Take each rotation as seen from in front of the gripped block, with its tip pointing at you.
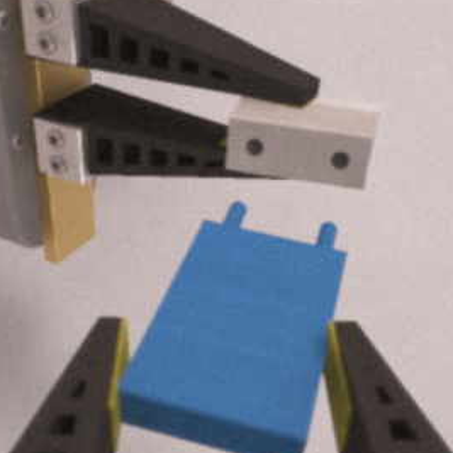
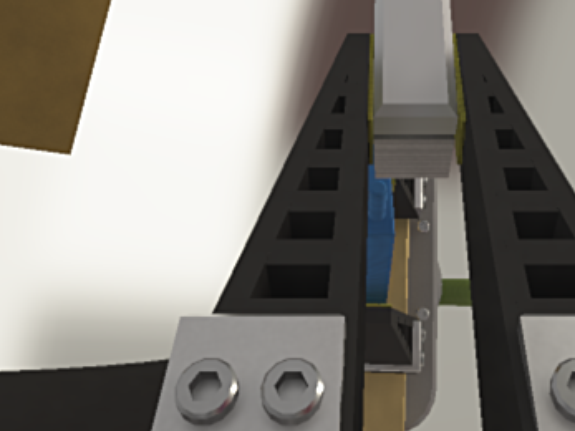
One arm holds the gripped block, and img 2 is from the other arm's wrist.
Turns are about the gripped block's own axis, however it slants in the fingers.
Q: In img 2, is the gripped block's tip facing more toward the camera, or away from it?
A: toward
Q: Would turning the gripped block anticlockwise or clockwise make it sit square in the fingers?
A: clockwise
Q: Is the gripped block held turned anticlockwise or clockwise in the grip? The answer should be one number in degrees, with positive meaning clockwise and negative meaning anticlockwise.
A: -4.7
